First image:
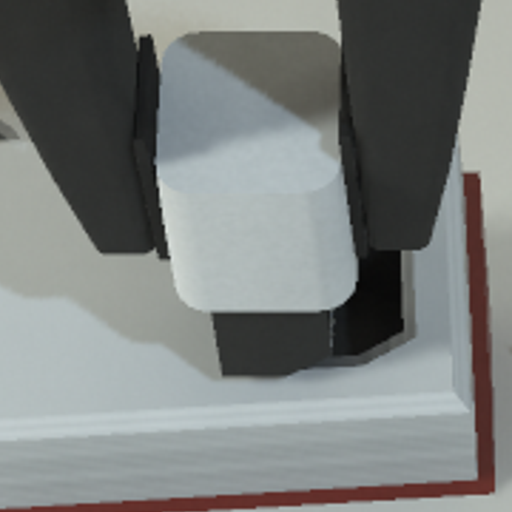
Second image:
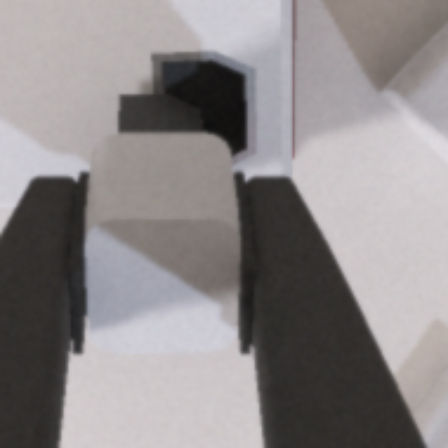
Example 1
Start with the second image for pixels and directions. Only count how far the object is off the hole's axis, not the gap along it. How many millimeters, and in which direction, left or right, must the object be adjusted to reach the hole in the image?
5.7 mm, right
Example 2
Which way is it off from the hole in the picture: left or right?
Left
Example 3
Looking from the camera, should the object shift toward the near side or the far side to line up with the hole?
Near side
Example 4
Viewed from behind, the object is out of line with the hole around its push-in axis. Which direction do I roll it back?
Counterclockwise
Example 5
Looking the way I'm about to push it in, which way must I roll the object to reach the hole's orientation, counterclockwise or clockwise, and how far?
Counterclockwise, 3.0°.
